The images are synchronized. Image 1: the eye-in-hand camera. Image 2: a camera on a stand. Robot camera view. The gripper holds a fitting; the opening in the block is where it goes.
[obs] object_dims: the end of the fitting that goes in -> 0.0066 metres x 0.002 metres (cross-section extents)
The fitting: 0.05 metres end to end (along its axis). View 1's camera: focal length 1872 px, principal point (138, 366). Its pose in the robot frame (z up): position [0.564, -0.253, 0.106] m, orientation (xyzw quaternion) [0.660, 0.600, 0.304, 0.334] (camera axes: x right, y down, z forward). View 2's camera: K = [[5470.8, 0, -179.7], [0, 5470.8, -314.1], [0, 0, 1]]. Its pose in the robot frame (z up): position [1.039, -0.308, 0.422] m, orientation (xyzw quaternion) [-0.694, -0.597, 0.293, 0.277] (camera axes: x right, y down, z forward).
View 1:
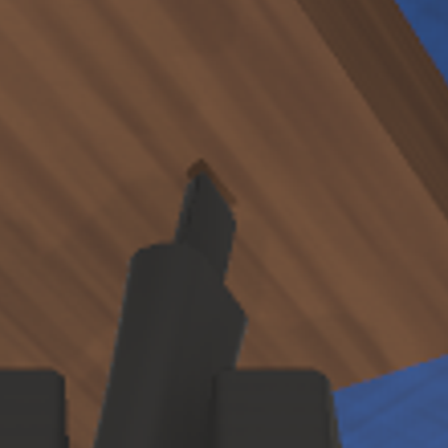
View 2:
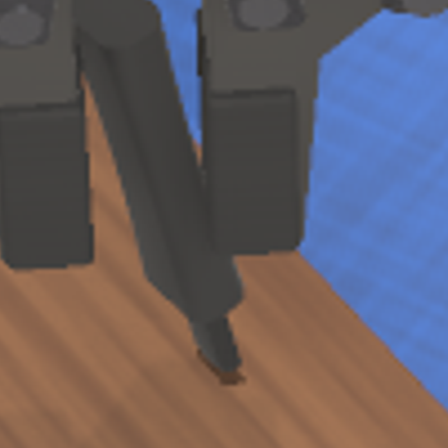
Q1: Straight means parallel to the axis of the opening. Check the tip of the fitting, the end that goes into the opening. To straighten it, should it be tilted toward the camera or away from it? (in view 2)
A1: Away from it

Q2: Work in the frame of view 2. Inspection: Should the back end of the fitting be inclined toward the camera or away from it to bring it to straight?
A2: The back end should be inclined 3° toward the camera.

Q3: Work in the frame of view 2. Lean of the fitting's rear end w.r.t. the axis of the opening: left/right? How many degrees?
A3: 11 deg left

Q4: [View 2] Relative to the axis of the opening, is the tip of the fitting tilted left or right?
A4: Right
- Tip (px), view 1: (211, 194)
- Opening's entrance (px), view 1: (210, 186)
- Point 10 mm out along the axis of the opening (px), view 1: (213, 276)
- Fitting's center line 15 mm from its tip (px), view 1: (181, 325)
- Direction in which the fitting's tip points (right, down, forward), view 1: [0.18, -0.76, 0.62]
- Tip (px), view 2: (218, 358)
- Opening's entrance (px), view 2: (218, 364)
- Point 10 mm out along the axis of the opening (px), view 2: (215, 299)
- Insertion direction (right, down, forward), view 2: [0.08, 0.73, 0.68]
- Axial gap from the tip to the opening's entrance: 1.0 mm
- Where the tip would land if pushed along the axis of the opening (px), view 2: (218, 364)
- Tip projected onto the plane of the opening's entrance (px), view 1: (210, 185)
